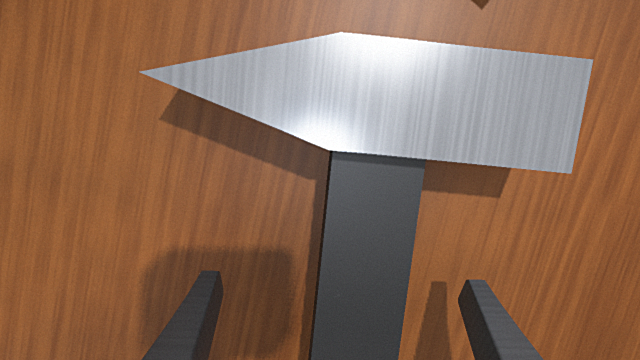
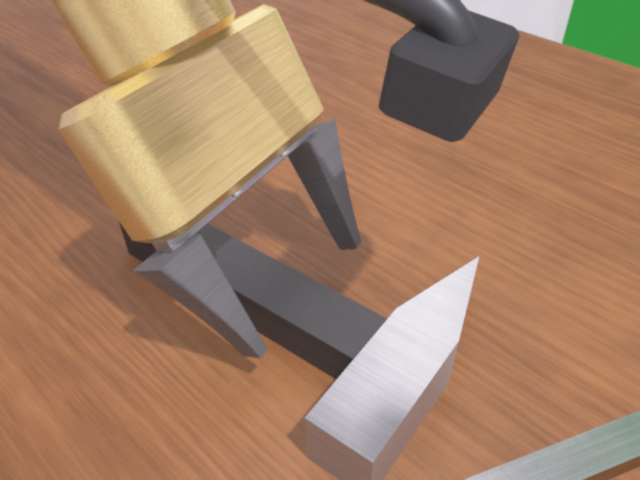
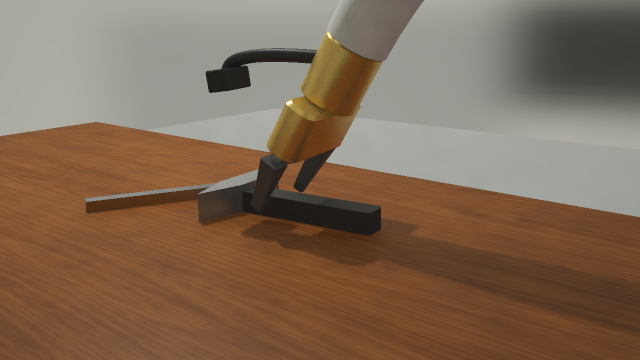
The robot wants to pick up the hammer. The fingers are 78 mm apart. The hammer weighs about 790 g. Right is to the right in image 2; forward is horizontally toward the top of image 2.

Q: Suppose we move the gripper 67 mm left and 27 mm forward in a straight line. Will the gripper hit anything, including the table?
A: No
